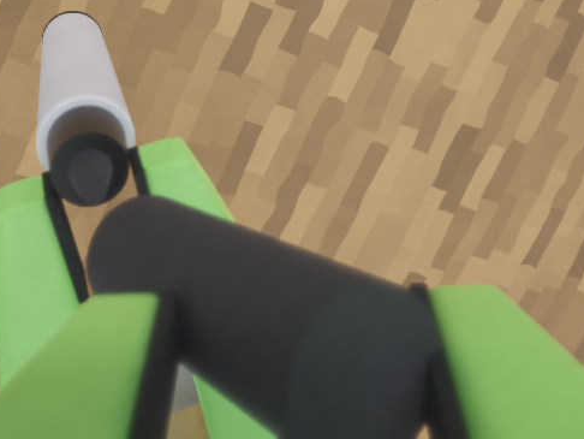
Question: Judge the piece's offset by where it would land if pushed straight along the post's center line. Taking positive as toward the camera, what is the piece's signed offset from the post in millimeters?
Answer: -7.7 mm

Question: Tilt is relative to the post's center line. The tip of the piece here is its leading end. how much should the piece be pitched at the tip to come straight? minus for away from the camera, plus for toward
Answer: +7°

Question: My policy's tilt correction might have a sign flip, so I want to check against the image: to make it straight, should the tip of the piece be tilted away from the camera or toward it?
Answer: The tip should be tilted toward the camera.

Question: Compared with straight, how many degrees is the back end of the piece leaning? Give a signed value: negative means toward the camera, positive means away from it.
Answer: -7°

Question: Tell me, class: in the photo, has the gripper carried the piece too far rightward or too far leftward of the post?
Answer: It has carried it too far rightward.

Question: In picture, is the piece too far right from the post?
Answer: Yes

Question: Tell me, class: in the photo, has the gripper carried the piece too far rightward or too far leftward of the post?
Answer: It has carried it too far rightward.

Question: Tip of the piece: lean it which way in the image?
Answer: Right
